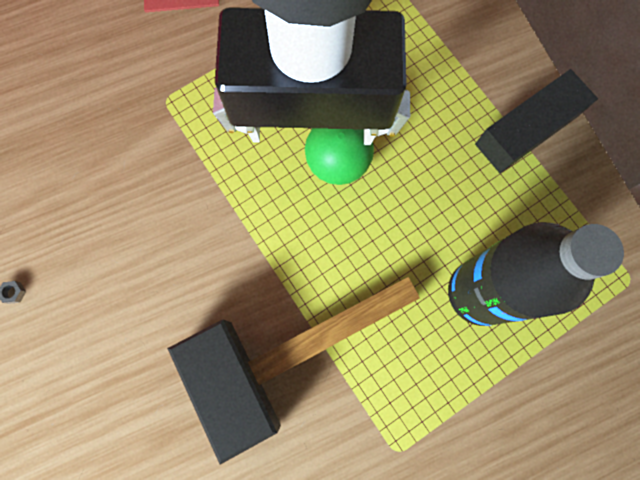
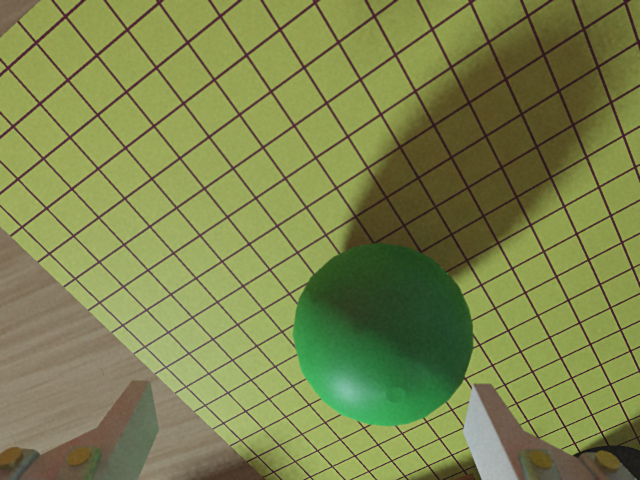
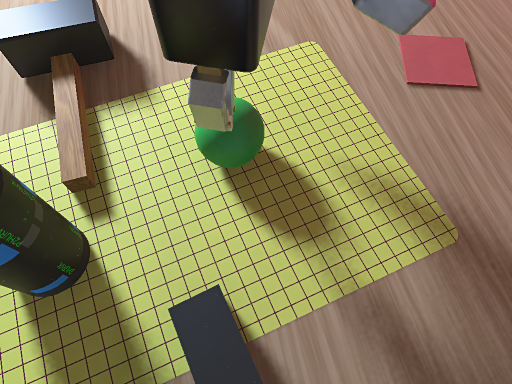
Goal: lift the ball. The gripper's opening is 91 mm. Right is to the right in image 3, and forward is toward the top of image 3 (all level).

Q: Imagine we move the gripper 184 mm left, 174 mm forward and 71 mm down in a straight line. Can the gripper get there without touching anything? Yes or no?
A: No
